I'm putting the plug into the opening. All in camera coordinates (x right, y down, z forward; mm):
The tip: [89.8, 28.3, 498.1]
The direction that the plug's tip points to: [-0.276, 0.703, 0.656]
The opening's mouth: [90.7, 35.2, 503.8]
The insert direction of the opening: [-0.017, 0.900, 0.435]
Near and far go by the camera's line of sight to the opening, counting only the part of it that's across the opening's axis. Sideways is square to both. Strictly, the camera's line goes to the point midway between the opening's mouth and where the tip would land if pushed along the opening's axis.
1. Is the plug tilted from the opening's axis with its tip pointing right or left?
left
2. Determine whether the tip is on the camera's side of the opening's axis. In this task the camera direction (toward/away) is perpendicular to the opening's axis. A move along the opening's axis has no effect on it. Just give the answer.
yes
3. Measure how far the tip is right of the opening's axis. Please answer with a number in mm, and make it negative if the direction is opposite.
-0.6
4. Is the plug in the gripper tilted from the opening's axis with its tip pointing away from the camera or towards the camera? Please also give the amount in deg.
14 degrees away
